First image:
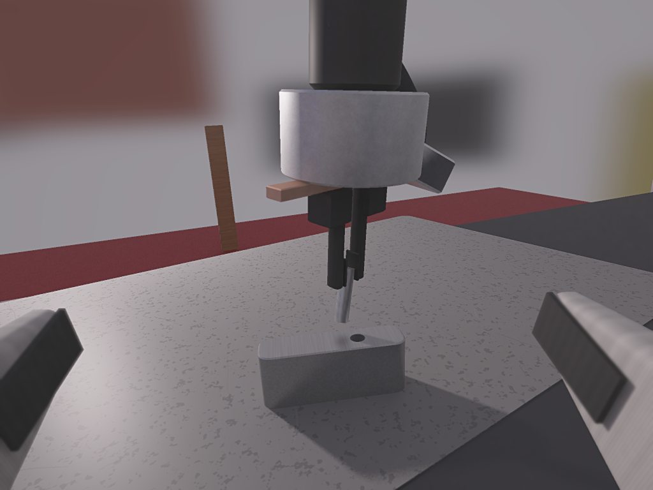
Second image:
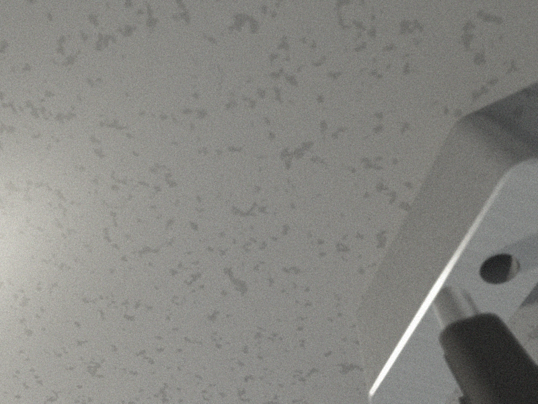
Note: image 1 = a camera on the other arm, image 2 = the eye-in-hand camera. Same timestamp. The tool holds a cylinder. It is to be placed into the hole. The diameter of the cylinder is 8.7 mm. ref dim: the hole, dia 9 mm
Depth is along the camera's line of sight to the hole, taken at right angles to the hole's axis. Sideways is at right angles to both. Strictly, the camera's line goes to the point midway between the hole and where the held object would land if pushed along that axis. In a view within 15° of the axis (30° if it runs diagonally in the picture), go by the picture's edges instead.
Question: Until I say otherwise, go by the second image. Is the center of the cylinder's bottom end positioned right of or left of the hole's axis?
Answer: Left
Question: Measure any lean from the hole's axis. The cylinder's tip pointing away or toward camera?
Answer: away
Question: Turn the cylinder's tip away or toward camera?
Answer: toward
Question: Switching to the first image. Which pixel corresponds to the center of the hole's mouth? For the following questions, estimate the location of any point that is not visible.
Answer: [357, 337]
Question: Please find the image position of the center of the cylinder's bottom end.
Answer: [341, 320]
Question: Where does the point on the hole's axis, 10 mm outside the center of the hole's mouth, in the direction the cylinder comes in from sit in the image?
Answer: [356, 322]
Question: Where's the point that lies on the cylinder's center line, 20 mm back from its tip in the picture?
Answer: [345, 288]
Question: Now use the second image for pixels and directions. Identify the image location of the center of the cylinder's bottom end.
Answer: [452, 303]
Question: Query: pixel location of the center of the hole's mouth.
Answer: [499, 269]
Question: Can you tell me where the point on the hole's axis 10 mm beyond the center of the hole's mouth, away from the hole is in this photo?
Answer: [519, 298]
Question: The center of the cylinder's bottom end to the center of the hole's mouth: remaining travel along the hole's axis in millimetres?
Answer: 6.9 mm
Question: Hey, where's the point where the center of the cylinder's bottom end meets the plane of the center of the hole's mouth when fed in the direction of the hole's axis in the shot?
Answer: [443, 283]
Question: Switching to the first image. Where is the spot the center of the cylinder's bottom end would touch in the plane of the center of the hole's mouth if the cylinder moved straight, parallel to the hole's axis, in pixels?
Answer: [341, 330]
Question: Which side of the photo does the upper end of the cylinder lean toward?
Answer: The right.
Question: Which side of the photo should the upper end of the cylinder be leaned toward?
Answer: The left.
